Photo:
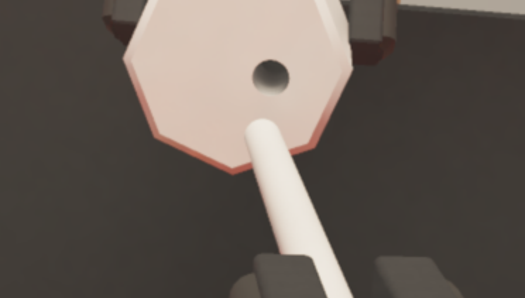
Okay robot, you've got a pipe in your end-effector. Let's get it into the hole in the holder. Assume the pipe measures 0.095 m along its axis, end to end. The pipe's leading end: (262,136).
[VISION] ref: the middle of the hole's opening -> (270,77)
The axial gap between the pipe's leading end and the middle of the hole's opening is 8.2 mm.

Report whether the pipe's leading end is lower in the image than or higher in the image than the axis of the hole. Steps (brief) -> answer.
Tip at (262,136), hole at (270,77)
Gap along the axis ≈ 8.2 mm
Pushed straight in, it lands at (264,124)
Its miss has a component of 47.2 px down in the image
Scale that way ≈ 5.43 px/mm
Offset = 47.2 / 5.43 = 8.7 mm
Final answer: lower
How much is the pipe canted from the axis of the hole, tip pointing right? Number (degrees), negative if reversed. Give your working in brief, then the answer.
Tip at (262,136)
50 mm back along its center line: (303,245)
If it were straight, that would be at (240,238)
The difference has a component of 62.5 px right
At about 7.69 px/mm, that's 62.5 / 7.69 = 8.1 mm
Its back end leans asin(8.1 / 50) = 9° that way, so its tip points left
Final answer: -9
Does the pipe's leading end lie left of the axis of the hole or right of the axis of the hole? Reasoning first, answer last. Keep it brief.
Tip at (262,136), hole at (270,77)
Gap along the axis ≈ 8.2 mm
Pushed straight in, it lands at (264,124)
Its miss has a component of 4.9 px left
Scale that way ≈ 5.62 px/mm
Offset = 4.9 / 5.62 = 0.9 mm
Final answer: left
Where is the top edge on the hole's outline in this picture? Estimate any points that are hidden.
(271,59)
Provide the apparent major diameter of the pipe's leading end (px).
36 px
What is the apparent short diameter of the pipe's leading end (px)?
35 px
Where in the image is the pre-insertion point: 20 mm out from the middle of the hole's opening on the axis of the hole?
(264,104)
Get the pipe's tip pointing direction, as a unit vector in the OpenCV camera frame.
[0.03, -0.14, 0.99]
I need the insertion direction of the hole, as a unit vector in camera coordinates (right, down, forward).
[0.20, -0.13, 0.97]
